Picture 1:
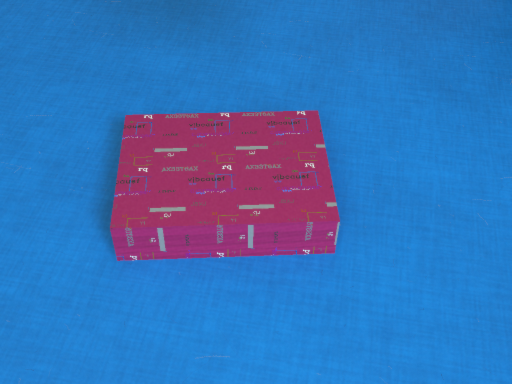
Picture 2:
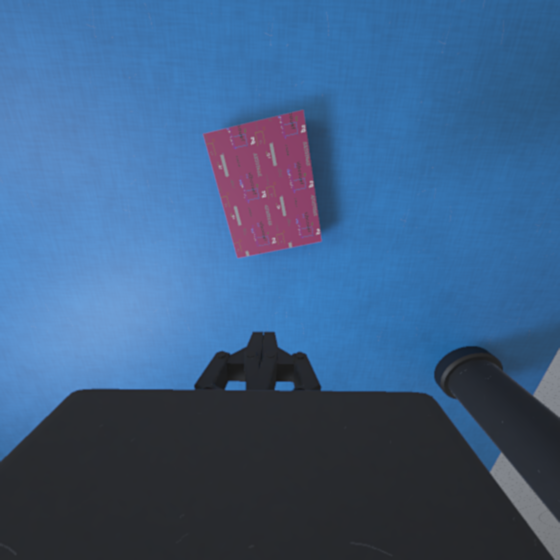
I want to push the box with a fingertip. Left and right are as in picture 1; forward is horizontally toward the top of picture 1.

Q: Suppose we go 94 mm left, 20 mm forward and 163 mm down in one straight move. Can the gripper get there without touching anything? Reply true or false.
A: false
